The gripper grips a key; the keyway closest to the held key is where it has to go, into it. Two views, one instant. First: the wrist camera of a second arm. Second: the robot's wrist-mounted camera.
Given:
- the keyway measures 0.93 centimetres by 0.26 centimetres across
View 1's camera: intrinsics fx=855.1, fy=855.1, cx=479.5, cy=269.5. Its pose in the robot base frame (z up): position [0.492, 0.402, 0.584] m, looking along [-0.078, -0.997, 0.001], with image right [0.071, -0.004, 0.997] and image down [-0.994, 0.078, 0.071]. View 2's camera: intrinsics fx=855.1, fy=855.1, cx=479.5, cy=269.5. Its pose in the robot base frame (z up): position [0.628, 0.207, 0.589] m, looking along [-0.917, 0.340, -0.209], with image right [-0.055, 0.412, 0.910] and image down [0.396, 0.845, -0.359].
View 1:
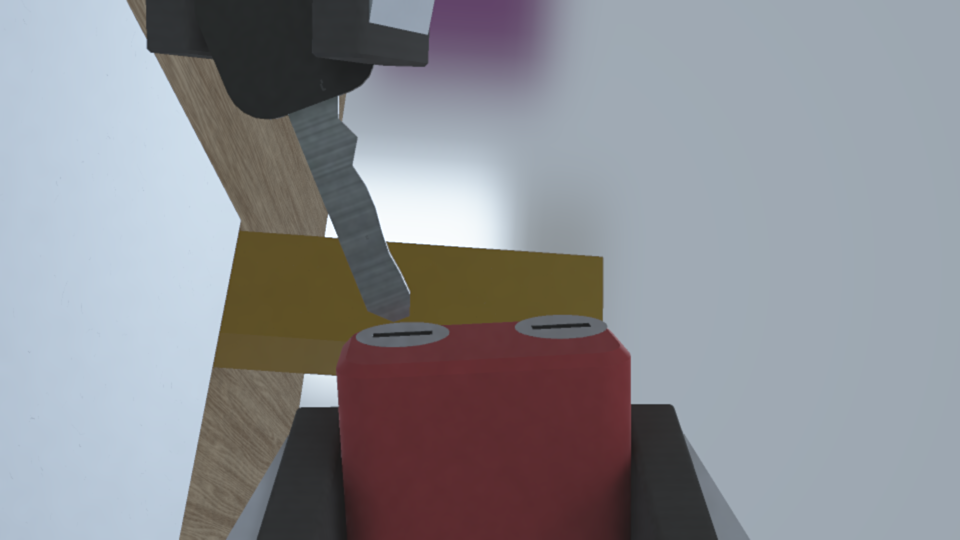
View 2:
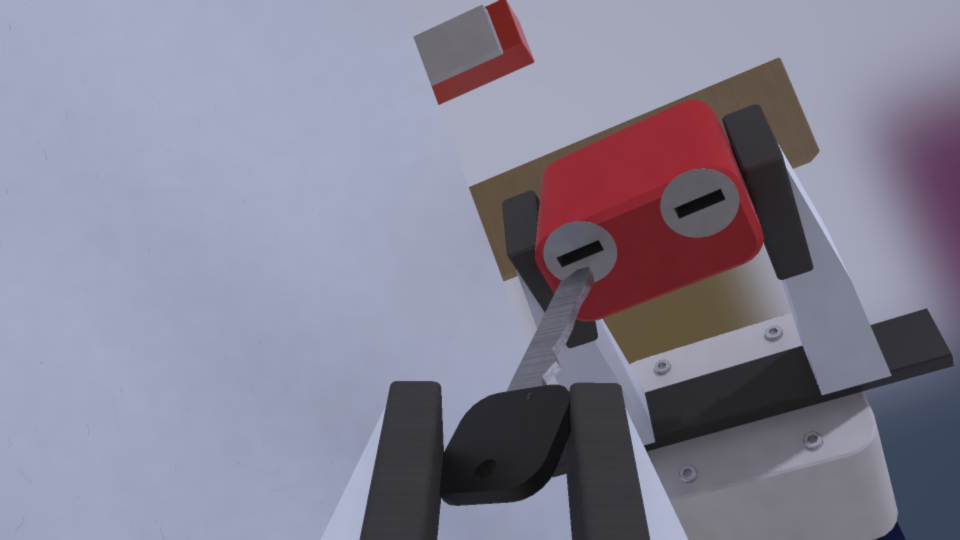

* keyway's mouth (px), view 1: [402, 334]
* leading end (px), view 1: [401, 317]
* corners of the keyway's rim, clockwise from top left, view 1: [373, 333], [432, 330], [432, 334], [372, 337]
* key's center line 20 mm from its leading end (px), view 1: [352, 194]
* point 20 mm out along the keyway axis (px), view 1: [396, 206]
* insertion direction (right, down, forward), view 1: [0.03, 0.98, 0.19]
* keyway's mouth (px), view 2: [580, 253]
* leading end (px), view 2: [585, 271]
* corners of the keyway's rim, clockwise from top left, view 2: [556, 257], [598, 239], [604, 249], [561, 267]
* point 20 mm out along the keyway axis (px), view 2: [579, 310]
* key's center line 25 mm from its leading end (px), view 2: [544, 358]
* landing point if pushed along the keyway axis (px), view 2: [585, 263]
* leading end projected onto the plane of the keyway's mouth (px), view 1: [402, 338]
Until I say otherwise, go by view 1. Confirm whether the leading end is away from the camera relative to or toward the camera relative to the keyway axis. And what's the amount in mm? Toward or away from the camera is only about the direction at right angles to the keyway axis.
toward, 2.4 mm
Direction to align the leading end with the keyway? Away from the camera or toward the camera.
away
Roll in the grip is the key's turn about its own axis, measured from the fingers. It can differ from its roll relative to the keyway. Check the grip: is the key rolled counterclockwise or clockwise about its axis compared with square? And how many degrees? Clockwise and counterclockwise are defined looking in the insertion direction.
counterclockwise, 32°
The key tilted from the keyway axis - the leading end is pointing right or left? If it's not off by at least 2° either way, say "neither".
right
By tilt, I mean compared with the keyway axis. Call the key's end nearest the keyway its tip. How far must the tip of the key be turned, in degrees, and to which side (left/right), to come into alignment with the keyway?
18 degrees, left
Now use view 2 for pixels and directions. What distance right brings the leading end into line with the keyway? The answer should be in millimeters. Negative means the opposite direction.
-1.0
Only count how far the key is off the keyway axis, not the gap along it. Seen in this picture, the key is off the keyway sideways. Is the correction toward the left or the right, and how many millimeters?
Toward the left, 1.0 mm
